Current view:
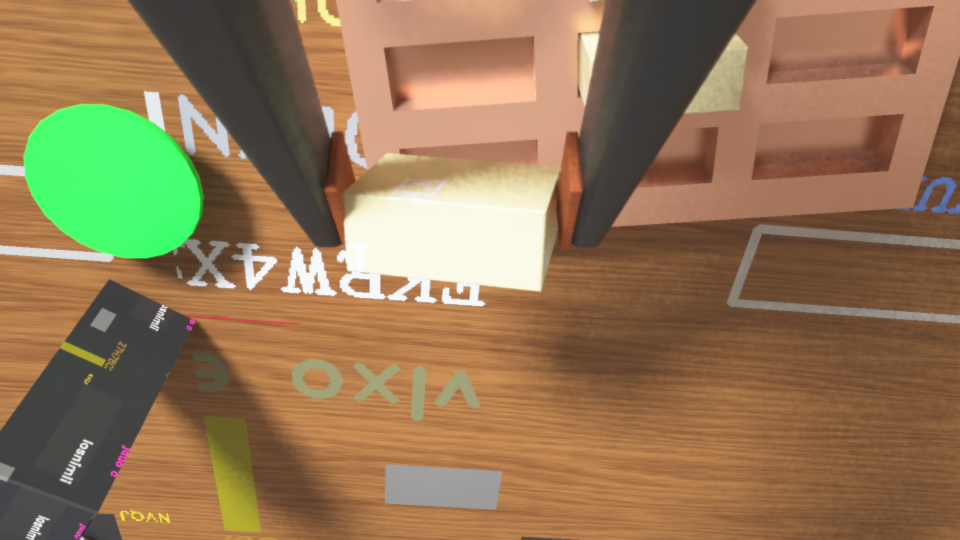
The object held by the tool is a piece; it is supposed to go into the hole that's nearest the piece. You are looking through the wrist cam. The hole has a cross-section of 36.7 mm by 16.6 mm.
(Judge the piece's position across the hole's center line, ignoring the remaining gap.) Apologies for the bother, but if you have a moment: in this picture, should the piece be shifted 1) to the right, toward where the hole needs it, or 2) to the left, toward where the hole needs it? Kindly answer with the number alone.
2
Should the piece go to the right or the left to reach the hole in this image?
The left
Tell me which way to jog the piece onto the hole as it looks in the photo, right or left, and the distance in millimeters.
Left, 3.4 millimeters
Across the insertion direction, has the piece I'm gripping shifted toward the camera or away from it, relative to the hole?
It has shifted away from the camera.
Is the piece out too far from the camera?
Yes
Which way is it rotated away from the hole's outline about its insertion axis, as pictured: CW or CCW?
CW
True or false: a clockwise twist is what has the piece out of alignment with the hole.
True
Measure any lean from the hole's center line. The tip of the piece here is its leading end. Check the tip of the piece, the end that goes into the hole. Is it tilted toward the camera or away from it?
Away from it
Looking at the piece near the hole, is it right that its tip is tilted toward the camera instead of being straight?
No
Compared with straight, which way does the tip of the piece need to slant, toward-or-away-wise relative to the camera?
Toward the camera
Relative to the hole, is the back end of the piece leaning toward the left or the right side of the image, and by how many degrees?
Toward the left side, 12 degrees
